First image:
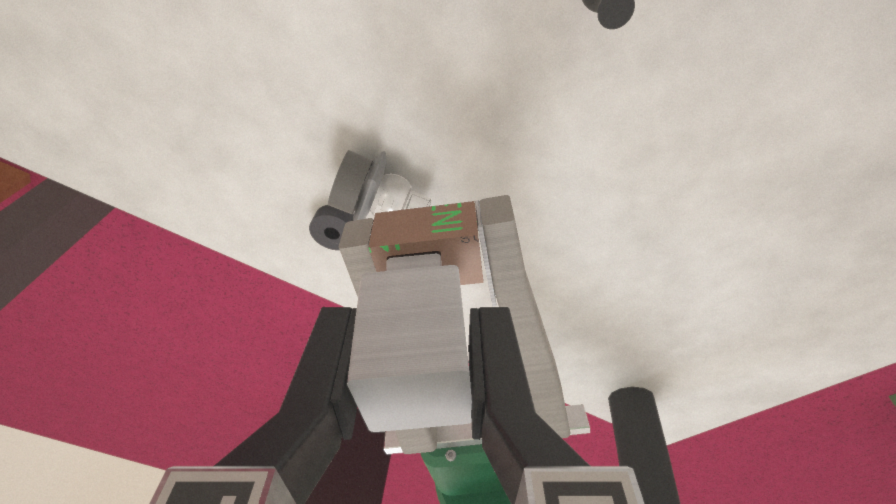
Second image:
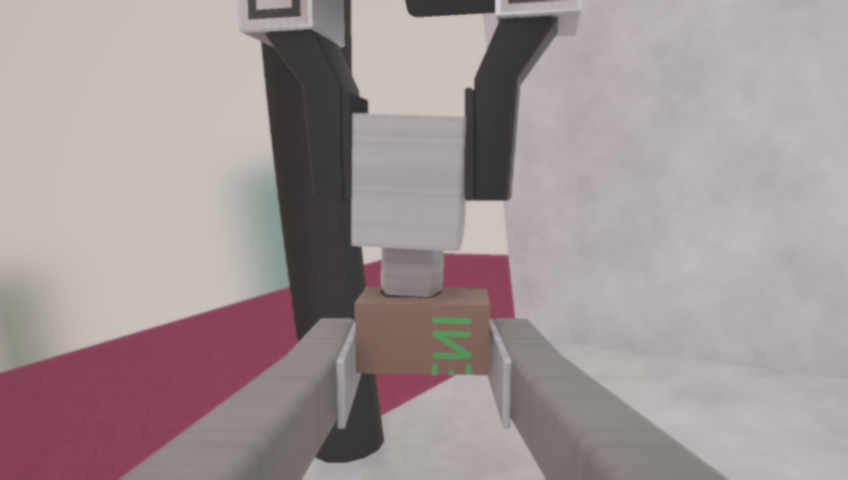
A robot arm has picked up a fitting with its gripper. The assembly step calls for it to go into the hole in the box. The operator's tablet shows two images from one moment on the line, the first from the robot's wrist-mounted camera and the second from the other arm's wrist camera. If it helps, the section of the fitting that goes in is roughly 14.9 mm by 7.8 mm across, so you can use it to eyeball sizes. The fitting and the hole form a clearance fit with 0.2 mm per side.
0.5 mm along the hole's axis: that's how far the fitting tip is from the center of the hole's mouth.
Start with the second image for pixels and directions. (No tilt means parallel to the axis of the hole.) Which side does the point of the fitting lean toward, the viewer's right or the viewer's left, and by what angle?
The viewer's left, 2°

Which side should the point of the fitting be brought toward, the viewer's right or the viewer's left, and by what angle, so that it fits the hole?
The viewer's right, 2°

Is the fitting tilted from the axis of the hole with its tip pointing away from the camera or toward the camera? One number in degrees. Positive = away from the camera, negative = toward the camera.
3

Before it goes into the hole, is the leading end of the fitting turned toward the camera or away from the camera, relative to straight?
away
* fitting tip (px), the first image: (415, 265)
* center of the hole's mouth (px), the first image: (415, 264)
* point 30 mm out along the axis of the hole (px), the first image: (409, 353)
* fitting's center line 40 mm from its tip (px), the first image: (415, 400)
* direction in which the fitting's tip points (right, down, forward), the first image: [-0.06, -0.69, 0.72]
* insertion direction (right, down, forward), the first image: [-0.01, -0.65, 0.76]
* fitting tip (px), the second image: (409, 291)
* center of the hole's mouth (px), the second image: (410, 293)
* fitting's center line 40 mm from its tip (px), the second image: (414, 118)
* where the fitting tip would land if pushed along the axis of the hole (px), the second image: (409, 293)
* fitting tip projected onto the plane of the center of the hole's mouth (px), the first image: (415, 263)
